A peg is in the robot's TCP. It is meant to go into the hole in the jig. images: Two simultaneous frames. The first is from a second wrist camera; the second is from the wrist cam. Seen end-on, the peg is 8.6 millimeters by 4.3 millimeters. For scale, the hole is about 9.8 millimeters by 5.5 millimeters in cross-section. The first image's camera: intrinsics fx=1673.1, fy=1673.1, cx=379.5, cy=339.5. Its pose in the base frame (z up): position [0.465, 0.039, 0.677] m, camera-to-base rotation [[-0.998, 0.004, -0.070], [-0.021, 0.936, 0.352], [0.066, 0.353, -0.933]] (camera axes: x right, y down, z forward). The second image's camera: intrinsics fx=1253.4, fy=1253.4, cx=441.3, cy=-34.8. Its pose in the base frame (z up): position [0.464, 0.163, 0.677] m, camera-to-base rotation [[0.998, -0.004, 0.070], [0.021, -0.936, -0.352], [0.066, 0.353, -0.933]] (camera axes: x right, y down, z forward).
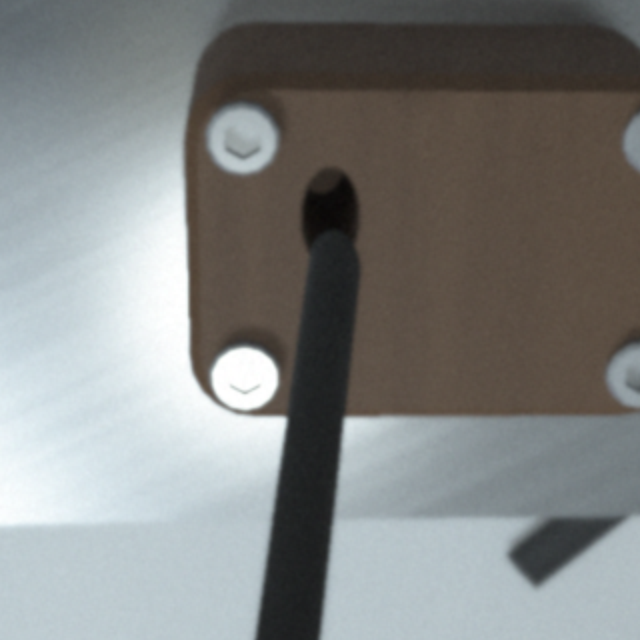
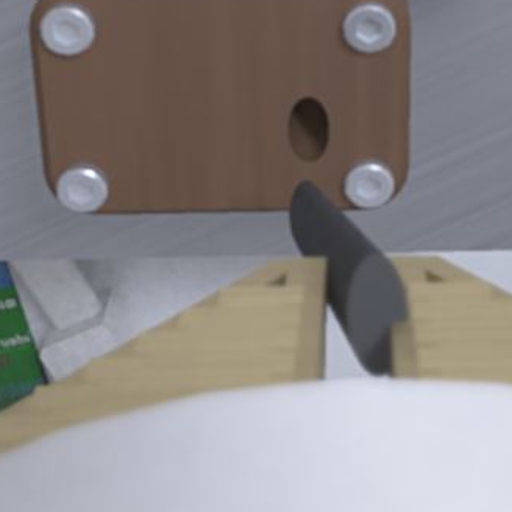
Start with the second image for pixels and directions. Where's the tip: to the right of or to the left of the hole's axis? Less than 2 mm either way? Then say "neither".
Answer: neither
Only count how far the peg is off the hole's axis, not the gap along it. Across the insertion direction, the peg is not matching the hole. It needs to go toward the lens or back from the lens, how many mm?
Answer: Toward the lens, 1.3 mm.
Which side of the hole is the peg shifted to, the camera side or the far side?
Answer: The far side, 1.3 mm.
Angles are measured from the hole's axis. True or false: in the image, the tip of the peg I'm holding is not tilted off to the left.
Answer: False
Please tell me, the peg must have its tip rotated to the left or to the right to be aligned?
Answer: To the right.
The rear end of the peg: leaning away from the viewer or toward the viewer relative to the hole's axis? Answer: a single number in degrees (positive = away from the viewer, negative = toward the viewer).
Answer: -25.7
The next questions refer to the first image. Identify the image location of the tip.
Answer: (334, 269)
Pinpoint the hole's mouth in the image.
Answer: (330, 218)
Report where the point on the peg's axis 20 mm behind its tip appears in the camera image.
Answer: (310, 457)
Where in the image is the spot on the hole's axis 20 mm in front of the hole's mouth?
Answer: (340, 288)
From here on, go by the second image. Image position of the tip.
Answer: (307, 216)
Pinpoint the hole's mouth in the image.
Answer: (308, 129)
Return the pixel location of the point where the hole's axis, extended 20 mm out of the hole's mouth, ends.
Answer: (303, 210)
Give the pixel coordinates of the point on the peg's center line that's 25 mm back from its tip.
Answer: (328, 245)
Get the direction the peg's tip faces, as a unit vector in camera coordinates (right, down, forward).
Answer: [-0.19, 0.08, 0.98]
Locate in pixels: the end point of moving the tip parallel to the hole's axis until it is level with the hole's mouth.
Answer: (312, 138)
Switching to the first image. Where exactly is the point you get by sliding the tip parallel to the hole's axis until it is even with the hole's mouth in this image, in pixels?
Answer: (325, 204)
